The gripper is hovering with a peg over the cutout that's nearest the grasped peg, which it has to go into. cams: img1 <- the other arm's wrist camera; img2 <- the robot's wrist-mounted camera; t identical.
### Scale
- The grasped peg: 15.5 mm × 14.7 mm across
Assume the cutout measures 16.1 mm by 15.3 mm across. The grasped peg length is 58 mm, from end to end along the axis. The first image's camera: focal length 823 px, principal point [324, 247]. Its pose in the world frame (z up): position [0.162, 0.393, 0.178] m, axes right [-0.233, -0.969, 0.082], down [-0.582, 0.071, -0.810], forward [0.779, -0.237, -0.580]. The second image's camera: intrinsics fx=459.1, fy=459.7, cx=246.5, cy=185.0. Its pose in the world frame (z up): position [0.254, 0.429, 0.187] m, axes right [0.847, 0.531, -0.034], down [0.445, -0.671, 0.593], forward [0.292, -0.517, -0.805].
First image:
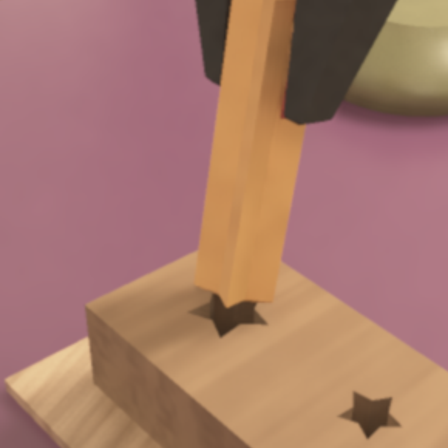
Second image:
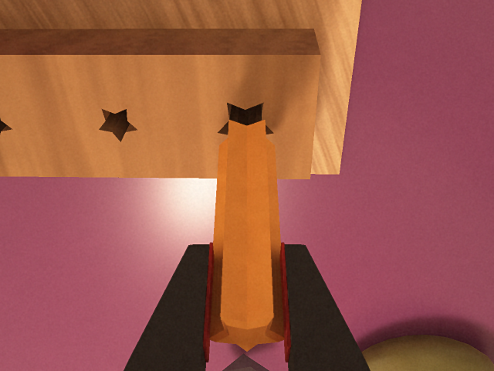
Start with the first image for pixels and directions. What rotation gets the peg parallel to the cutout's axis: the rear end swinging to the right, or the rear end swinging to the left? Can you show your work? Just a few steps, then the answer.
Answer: Tip at [235, 291]
50 mm back along its center line: [277, 34]
If it were straight, that would be at [241, 44]
The difference has a component of 36.2 px to the right
At about 6.19 px/mm, that's 36.2 / 6.19 = 5.8 mm
Its rear end leans asin(5.8 / 50) = 7° that way, so its tip points to the left
Answer: Left
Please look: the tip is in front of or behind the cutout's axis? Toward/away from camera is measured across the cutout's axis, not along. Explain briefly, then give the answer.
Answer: The first image: tip at [235, 291], cutout at [230, 309]
The second image: tip at [247, 136], cutout at [245, 124]
Let g be the gap along the axis, d the offset away from the first image's camera, and s the offset to the right in the first image
s ≈ 0.9 mm
In the first image it looks 3.6 mm out along the axis: 0.76 g + 0.65 d = 3.6
In the second image it looks 0.7 mm across the axis (right is positive): 0.79 d - 0.61 s = 0.7
Solving: g = 3.4 mm, d = 1.6 mm
Answer: Behind
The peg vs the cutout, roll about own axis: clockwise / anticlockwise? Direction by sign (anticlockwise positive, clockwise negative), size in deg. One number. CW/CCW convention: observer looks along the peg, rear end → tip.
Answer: -1
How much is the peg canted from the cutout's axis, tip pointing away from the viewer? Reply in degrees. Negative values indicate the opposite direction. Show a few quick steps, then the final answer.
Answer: If it were straight, the peg would be seen about 51° from end-on
It's seen about 60° from end-on
Its rear end leans 60 - 51 = 9° away from the viewer, so its tip points toward the viewer
Answer: -9
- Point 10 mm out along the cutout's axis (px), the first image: [231, 268]
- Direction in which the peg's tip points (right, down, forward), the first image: [-0.19, 0.88, 0.44]
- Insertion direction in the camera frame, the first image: [-0.08, 0.81, 0.58]
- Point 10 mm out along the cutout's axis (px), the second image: [244, 143]
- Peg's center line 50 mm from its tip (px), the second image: [247, 300]
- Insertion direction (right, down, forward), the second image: [0.03, -0.59, 0.80]
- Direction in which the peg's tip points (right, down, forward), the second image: [0.00, -0.73, 0.68]
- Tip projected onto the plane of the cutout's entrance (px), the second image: [247, 130]
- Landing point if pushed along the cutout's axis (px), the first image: [235, 305]
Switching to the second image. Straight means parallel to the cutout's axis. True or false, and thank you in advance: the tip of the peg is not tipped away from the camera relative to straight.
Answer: True
